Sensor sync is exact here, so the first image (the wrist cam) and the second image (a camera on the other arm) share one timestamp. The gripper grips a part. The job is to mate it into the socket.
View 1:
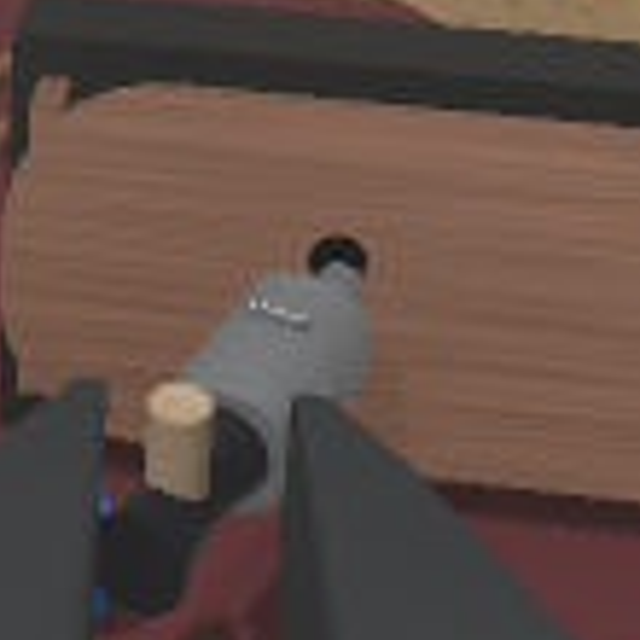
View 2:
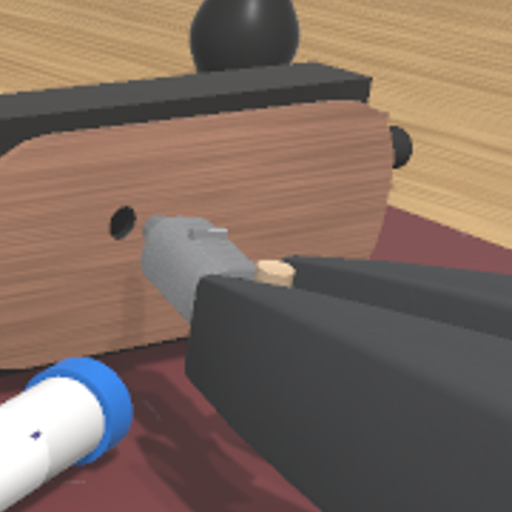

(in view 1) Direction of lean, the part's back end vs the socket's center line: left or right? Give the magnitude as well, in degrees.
left, 21°
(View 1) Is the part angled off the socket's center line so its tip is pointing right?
yes
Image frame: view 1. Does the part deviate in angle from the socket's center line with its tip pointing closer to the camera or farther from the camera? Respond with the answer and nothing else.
closer
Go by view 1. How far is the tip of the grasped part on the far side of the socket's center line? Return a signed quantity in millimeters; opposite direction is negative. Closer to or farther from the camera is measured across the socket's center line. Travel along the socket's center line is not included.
-1.3
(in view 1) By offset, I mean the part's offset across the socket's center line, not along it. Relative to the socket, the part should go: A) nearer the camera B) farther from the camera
B
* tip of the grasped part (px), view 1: (342, 283)
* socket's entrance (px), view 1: (338, 261)
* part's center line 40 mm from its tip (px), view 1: (147, 545)
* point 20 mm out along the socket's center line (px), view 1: (336, 373)
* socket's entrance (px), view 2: (122, 223)
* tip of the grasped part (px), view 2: (155, 227)
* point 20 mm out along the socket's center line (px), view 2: (217, 263)
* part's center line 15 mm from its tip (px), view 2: (196, 269)
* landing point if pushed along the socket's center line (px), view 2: (125, 214)
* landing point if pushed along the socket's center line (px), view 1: (343, 249)
